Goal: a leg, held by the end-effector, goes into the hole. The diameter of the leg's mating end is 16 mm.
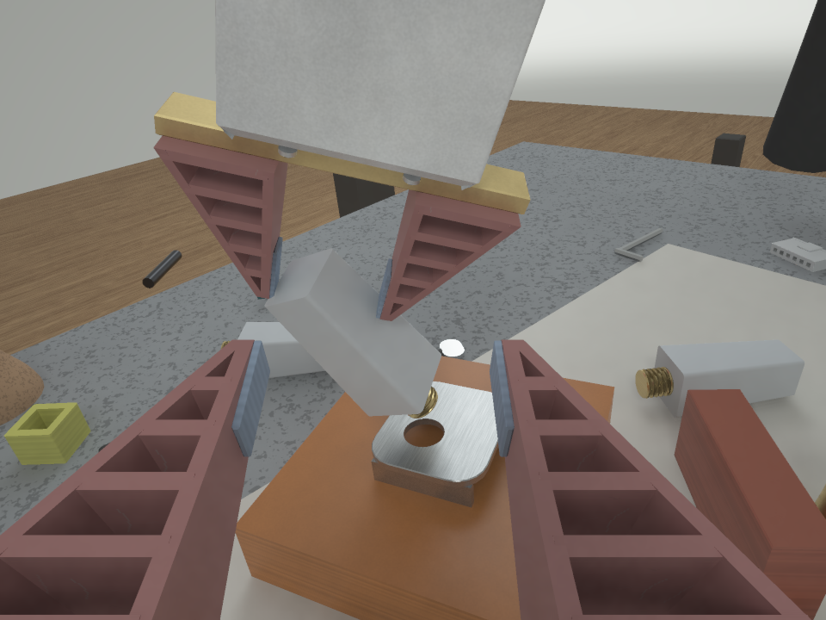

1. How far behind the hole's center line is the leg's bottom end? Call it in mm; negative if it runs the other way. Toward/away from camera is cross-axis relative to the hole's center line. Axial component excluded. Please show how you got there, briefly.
Tip at (422, 403), hole at (424, 432)
Gap along the axis ≈ 12.2 mm
Pushed straight in, it lands at (424, 425)
Its miss has a component of 6.9 px away from the viewer
Scale that way ≈ 1.59 px/mm
Offset = 6.9 / 1.59 = 4.3 mm
Answer: 4.3
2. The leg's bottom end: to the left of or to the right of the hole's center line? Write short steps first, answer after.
Tip at (422, 403), hole at (424, 432)
Gap along the axis ≈ 12.2 mm
Pushed straight in, it lands at (424, 425)
Its miss has a component of 1.6 px to the right
Scale that way ≈ 2.34 px/mm
Offset = 1.6 / 2.34 = 0.7 mm
Answer: right
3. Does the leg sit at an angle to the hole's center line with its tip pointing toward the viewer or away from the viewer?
away
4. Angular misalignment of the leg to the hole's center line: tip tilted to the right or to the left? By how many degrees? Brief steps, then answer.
Tip at (422, 403)
50 mm back along its center line: (350, 330)
If it were straight, that would be at (412, 299)
The difference has a component of 64.4 px to the left
At about 2.68 px/mm, that's 64.4 / 2.68 = 24.0 mm
Its top leans asin(24.0 / 50) = 29° that way, so its tip points to the right
Answer: right, 29°
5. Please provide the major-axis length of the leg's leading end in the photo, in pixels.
35 px
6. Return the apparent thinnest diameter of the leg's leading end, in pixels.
23 px
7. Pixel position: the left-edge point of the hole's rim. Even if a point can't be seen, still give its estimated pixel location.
(403, 434)
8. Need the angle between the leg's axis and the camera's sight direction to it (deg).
49°
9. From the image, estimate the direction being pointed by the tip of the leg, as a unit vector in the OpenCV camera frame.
[0.55, 0.63, 0.56]
